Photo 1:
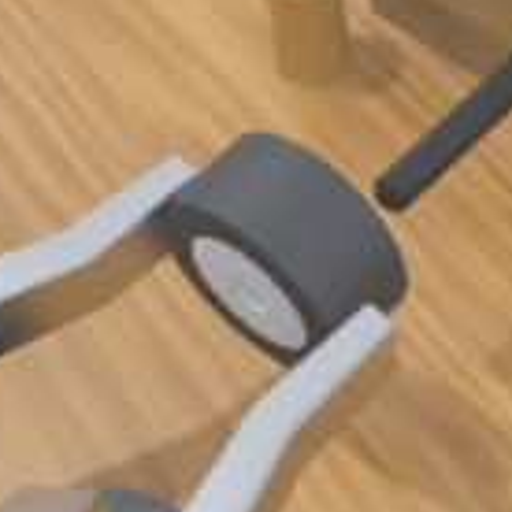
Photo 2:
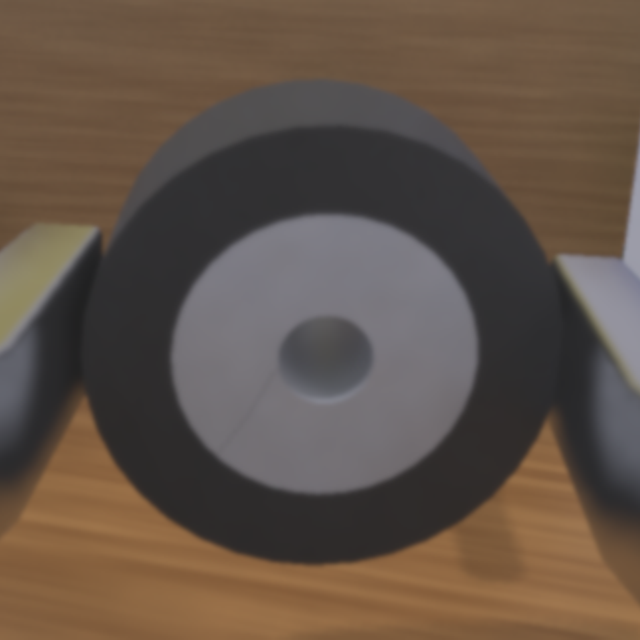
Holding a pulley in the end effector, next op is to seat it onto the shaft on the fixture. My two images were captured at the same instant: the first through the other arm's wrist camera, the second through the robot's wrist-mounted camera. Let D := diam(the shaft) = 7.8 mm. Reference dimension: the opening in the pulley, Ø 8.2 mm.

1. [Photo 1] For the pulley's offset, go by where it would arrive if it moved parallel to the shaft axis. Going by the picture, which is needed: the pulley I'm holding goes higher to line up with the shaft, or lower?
lower
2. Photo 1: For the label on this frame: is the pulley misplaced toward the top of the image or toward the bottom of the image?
Top
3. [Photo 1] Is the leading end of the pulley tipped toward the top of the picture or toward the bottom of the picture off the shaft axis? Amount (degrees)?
3 degrees up
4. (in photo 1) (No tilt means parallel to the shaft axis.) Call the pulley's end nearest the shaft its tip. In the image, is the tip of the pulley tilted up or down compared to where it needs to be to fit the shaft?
up
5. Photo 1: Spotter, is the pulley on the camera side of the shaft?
No
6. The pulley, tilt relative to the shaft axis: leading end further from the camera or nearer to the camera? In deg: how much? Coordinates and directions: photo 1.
1 degree further
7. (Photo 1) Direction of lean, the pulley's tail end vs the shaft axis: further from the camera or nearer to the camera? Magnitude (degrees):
1 degree nearer
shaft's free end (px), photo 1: [383, 201]
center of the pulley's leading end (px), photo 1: [321, 220]
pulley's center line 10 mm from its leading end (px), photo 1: [284, 258]
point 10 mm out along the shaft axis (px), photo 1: [345, 236]
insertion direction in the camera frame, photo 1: [0.65, -0.68, 0.33]
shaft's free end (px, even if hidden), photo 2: [365, 241]
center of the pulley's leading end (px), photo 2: [313, 273]
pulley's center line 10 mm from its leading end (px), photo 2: [319, 313]
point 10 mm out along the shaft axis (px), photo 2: [371, 273]
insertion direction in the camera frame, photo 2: [-0.02, -0.27, 0.96]
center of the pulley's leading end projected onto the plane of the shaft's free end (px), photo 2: [312, 241]
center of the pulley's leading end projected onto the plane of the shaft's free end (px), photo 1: [358, 186]
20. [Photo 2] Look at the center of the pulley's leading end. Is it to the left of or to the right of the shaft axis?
left
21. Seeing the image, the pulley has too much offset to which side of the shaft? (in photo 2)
The left
